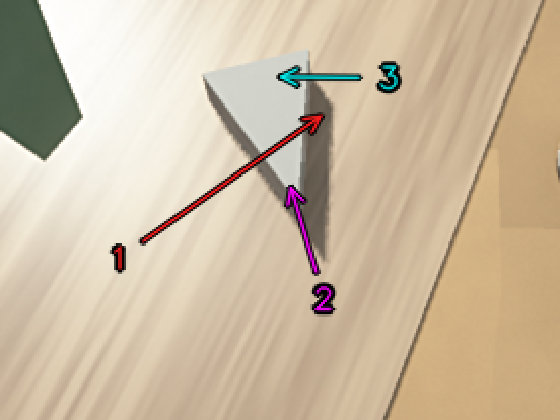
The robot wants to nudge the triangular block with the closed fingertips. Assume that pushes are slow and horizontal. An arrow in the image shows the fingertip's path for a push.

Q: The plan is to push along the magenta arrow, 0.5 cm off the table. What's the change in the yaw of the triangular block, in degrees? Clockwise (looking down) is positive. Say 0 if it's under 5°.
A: 0
